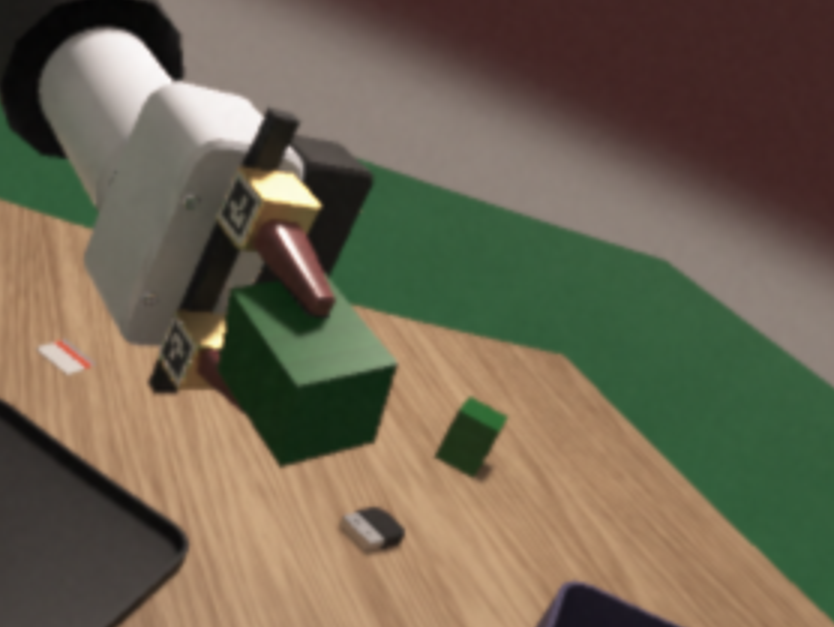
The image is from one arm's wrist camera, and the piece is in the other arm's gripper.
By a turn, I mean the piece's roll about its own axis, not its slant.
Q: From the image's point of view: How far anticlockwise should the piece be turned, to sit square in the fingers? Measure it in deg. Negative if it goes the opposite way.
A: -15.2

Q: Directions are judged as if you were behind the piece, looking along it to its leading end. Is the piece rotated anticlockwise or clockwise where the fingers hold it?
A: clockwise
